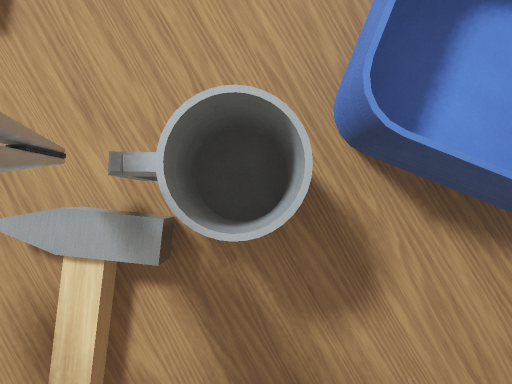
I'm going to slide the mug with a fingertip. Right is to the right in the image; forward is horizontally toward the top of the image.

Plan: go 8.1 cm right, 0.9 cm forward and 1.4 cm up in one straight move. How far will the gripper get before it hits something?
About 3.7 cm
